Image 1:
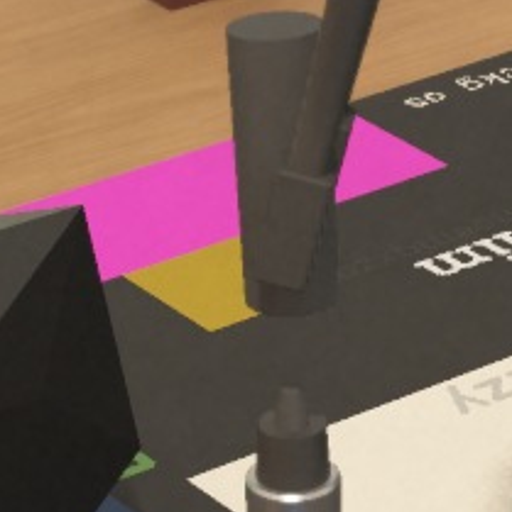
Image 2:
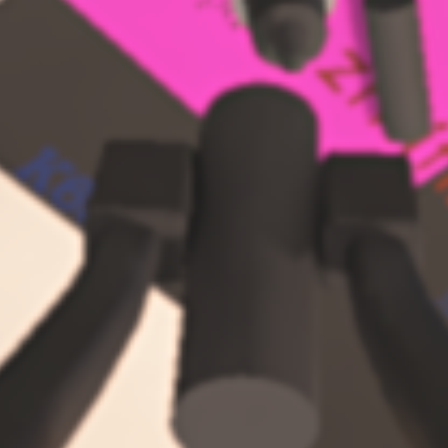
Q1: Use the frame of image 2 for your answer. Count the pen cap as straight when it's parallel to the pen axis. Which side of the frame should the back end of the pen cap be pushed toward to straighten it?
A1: Right
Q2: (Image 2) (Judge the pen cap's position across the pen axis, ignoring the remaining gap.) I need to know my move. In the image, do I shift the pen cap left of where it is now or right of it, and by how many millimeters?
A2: Right of it, 4.9 mm
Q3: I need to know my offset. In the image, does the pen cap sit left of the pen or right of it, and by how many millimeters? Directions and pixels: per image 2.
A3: Left of it, 4.9 mm
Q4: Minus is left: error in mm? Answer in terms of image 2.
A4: -4.9 mm
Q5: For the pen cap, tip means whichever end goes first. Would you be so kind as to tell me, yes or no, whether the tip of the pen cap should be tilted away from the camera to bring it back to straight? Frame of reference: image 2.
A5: Yes
